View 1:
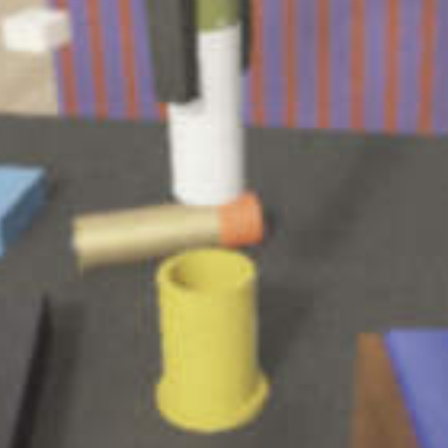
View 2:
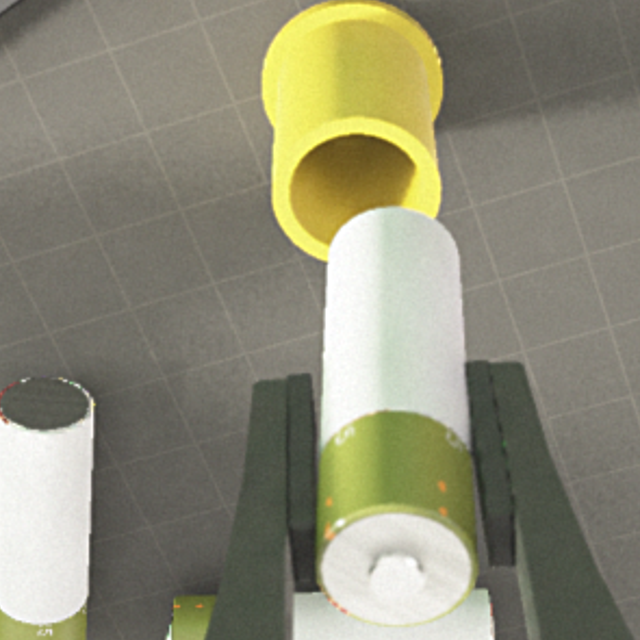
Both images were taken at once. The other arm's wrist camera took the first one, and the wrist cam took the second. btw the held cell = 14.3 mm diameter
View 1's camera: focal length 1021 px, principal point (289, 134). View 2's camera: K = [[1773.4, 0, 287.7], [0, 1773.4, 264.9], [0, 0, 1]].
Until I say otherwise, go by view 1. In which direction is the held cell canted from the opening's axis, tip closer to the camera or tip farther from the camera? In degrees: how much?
2° farther

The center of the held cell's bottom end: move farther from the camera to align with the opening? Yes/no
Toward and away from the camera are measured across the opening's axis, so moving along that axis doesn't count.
no

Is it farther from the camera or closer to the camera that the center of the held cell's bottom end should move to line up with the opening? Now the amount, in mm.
3.7 mm closer
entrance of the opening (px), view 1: (206, 271)
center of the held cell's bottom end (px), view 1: (209, 190)
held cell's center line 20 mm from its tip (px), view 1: (205, 101)
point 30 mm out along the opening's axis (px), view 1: (199, 138)
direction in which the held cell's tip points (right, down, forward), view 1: [0.01, 0.92, 0.40]
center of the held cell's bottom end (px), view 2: (394, 260)
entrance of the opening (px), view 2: (356, 193)
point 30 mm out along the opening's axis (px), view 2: (360, 332)
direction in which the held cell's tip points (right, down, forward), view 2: [0.05, -0.54, 0.84]
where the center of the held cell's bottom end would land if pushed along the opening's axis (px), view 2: (389, 187)
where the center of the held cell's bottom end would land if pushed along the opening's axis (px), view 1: (213, 262)
